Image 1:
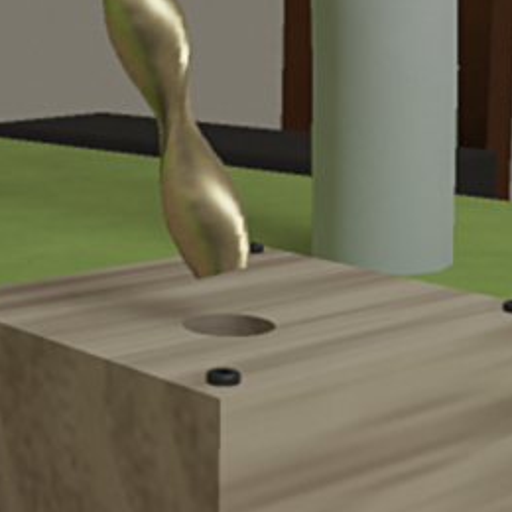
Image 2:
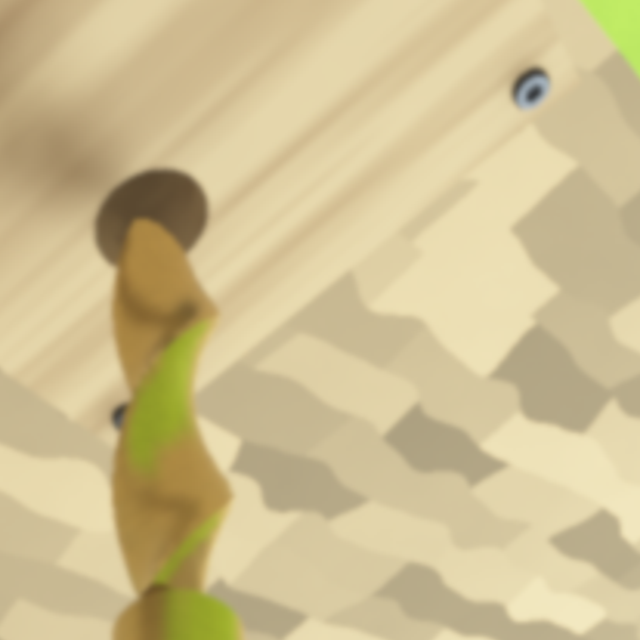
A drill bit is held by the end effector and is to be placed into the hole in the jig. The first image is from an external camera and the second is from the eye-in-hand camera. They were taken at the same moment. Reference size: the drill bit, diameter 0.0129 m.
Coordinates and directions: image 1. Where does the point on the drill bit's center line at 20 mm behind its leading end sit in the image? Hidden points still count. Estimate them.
(186, 154)
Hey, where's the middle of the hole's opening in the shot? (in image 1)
(228, 325)
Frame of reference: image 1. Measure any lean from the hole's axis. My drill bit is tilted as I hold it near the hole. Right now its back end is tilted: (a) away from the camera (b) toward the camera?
a
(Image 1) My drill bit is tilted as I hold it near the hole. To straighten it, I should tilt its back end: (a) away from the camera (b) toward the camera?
b
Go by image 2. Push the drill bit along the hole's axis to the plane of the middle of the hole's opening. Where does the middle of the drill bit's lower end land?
(143, 216)
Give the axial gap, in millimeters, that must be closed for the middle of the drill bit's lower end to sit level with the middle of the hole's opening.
8 mm
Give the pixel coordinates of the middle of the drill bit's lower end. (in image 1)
(222, 272)
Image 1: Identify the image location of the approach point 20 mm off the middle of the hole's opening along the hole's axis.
(231, 202)
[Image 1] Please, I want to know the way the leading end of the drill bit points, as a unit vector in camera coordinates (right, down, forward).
[0.29, 0.96, -0.05]
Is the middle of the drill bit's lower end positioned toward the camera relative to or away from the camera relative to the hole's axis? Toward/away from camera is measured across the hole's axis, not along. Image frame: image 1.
away
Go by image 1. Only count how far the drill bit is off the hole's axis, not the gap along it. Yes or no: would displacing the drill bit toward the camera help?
Yes
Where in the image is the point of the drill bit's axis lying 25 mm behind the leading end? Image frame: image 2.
(169, 390)
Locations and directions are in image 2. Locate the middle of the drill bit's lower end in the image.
(164, 264)
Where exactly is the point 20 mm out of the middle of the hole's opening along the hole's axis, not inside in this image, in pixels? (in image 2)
(204, 340)
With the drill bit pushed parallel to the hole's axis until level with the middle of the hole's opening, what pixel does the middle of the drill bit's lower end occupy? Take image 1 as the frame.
(221, 323)
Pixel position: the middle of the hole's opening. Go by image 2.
(151, 222)
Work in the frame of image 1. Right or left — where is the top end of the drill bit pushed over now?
It is pushed over to the left.
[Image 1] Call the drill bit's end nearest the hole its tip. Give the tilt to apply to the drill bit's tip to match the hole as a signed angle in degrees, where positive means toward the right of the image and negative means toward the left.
-18°
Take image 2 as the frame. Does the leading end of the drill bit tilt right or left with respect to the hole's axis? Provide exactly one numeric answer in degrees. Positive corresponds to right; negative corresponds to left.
12
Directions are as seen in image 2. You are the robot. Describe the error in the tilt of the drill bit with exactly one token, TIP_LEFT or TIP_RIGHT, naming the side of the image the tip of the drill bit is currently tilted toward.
TIP_RIGHT
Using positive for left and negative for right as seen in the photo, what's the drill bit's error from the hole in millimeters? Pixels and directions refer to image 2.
+1 mm
